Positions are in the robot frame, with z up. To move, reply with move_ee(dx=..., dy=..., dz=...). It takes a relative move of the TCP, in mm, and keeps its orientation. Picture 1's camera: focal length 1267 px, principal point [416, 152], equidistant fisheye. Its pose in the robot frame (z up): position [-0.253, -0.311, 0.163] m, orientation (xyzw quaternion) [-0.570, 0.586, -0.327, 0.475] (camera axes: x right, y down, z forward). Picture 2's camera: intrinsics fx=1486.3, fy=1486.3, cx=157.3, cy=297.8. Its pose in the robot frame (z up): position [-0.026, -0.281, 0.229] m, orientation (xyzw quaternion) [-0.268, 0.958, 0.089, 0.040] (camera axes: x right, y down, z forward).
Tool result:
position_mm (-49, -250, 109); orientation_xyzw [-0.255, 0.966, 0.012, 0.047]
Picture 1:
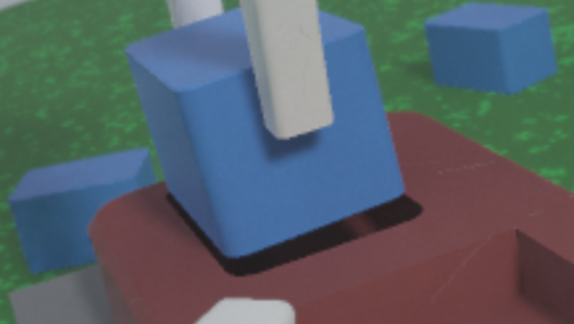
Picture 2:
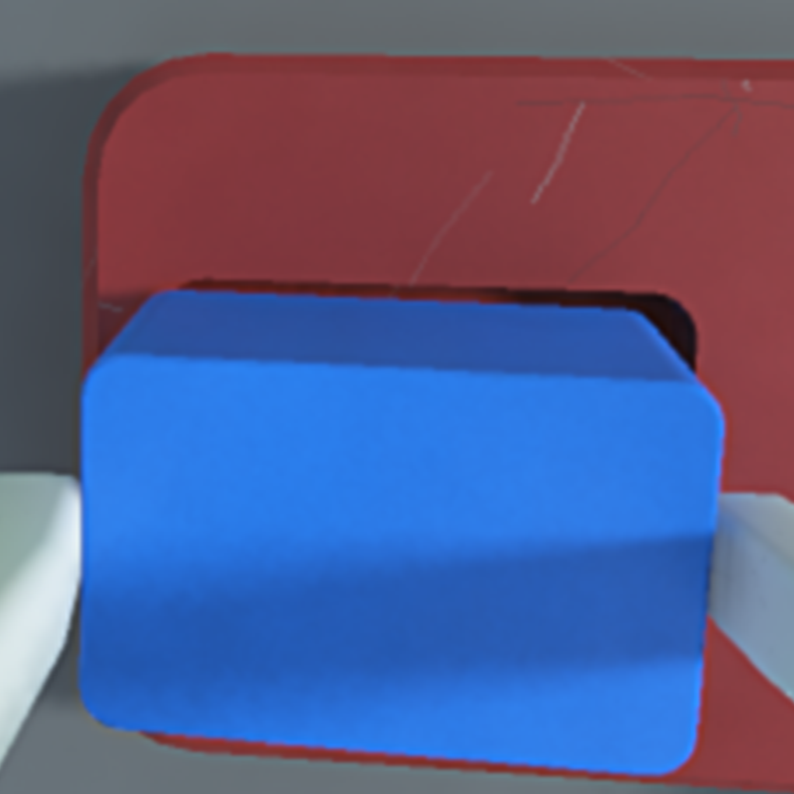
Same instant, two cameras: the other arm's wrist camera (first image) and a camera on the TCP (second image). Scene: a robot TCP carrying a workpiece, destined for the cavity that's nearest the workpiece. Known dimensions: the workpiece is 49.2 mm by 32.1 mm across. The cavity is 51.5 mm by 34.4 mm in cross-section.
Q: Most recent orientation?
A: [-0.255, 0.966, 0.012, 0.047]

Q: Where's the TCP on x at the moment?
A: -49

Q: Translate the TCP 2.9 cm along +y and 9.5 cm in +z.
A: move_ee(dx=0, dy=29, dz=95)
